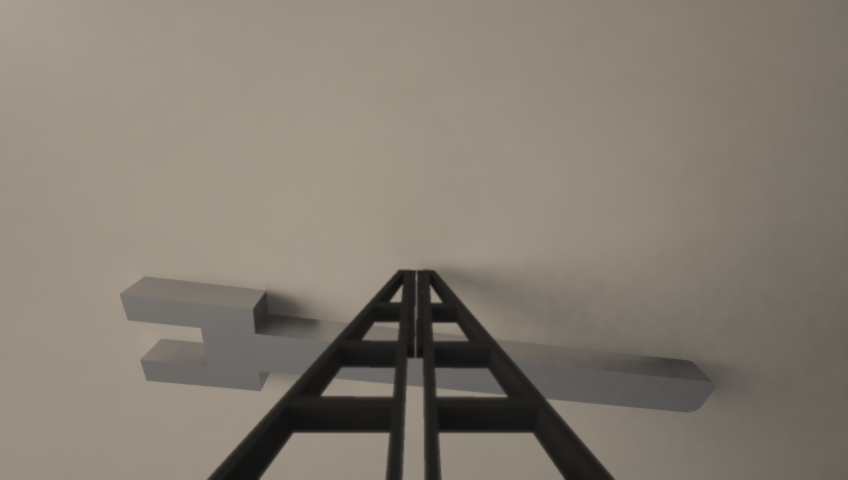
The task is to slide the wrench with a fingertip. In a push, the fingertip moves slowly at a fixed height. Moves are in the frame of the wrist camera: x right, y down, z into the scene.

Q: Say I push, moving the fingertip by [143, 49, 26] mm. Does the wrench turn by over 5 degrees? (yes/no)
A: no
